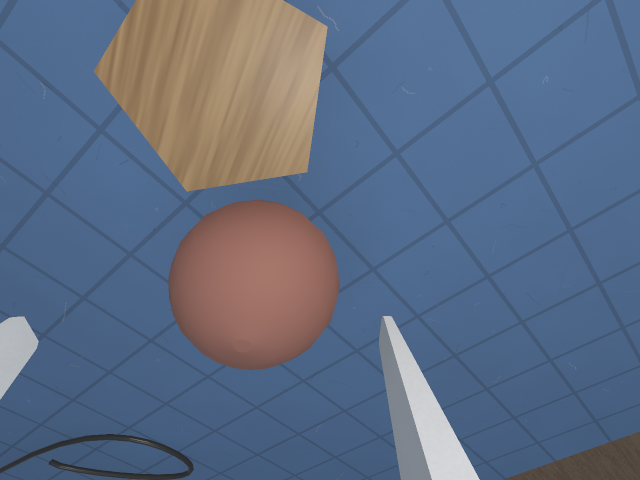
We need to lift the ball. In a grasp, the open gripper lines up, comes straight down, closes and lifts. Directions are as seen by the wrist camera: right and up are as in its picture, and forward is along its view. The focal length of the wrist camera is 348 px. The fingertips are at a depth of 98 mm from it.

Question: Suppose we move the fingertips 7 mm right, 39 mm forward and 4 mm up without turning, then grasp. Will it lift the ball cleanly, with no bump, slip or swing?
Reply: Yes
